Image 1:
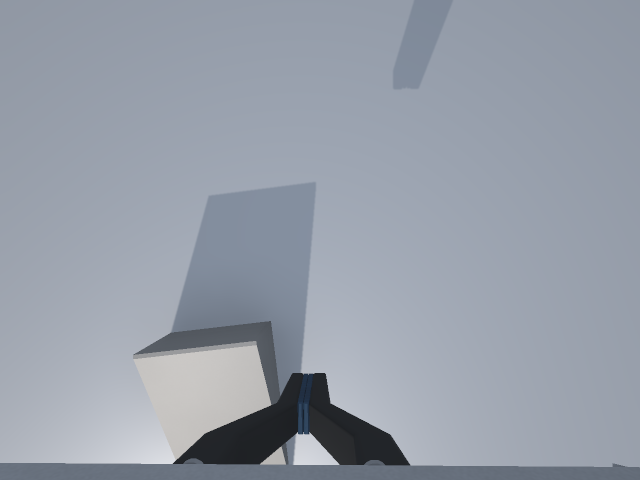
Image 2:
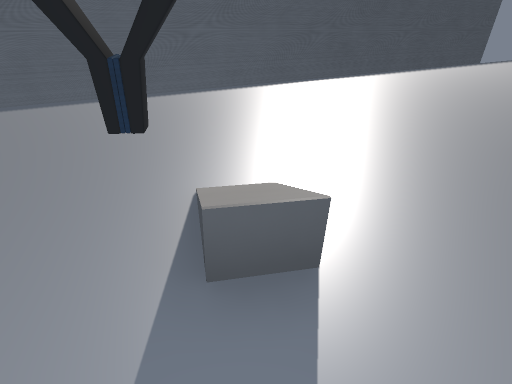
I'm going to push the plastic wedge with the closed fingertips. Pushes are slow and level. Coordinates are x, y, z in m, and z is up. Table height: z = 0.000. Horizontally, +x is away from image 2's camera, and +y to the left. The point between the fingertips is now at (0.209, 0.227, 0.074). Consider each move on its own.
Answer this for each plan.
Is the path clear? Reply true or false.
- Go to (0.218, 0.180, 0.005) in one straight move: false
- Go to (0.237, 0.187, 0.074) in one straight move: true
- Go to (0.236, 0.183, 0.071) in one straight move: true
